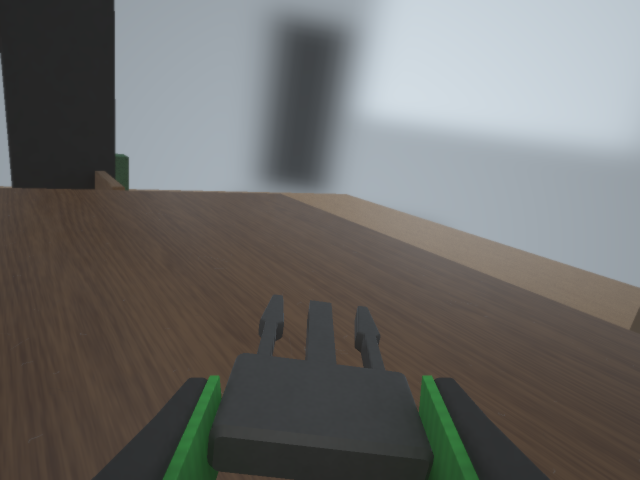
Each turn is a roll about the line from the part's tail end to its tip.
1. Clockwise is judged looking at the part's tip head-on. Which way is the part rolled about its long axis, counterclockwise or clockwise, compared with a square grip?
counterclockwise
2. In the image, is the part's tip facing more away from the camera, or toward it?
away
